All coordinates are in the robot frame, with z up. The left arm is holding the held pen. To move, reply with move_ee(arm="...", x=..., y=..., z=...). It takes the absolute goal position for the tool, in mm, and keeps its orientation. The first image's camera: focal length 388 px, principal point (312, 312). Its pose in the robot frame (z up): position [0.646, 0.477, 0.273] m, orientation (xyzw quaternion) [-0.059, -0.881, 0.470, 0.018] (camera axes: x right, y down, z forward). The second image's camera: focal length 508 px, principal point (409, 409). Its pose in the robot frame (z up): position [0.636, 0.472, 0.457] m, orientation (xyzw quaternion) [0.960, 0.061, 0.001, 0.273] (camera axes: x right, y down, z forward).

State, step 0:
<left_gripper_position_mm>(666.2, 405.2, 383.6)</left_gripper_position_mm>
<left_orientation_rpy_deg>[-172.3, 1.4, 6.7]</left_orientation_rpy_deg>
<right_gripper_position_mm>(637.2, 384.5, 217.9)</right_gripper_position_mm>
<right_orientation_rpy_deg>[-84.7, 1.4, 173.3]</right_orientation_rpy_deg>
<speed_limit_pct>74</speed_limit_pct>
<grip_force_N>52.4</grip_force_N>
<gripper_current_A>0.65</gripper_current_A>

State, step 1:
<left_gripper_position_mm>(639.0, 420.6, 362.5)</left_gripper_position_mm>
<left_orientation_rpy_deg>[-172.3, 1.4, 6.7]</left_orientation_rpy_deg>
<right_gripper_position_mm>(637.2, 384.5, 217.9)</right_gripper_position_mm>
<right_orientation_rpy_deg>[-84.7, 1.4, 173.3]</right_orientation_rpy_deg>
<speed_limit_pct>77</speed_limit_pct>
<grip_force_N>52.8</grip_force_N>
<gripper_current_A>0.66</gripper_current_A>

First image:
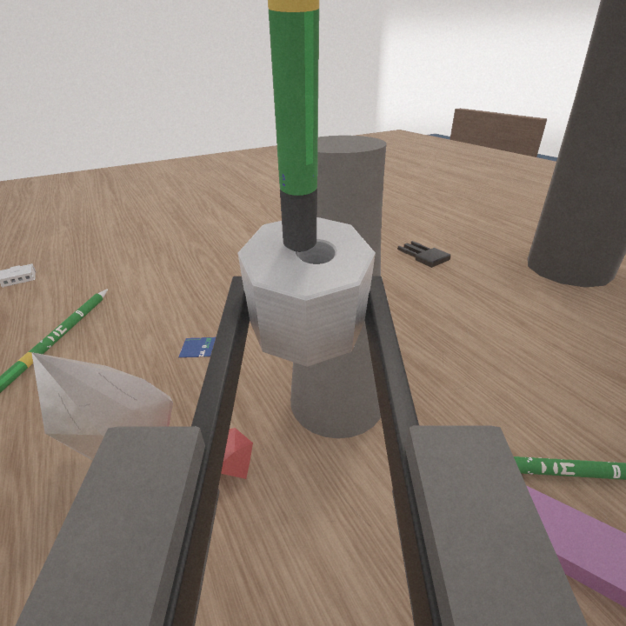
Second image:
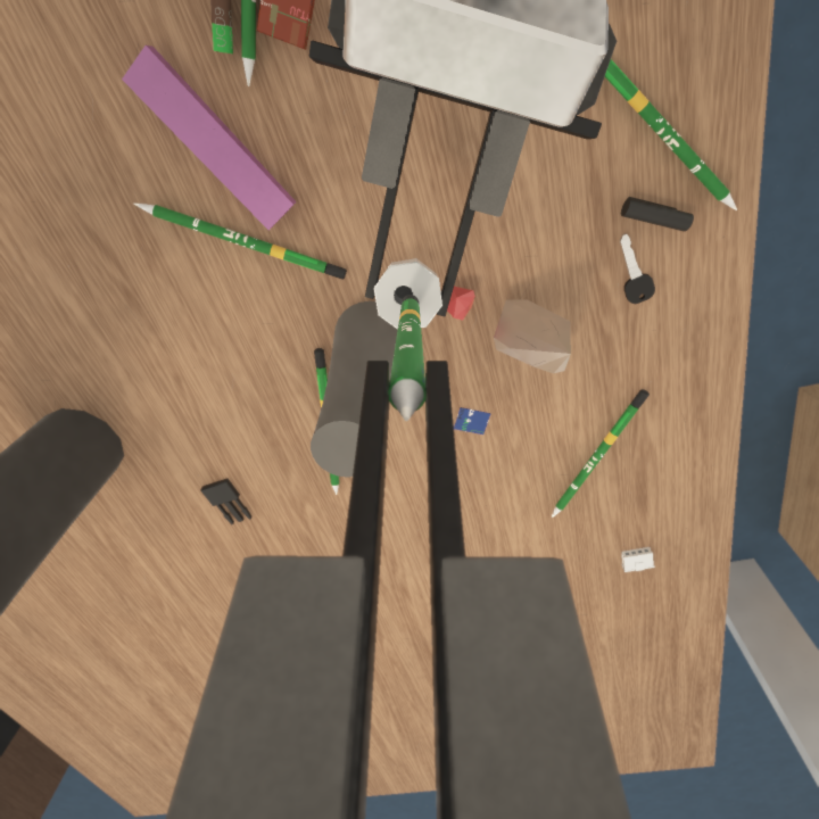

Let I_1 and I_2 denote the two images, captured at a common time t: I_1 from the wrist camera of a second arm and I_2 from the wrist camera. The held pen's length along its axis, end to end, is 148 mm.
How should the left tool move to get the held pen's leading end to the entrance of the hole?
move_ee(arm="left", x=635.5, y=423.4, z=361.8)
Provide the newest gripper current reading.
0.66 A
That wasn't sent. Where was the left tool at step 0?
(666.2, 405.2, 383.6)
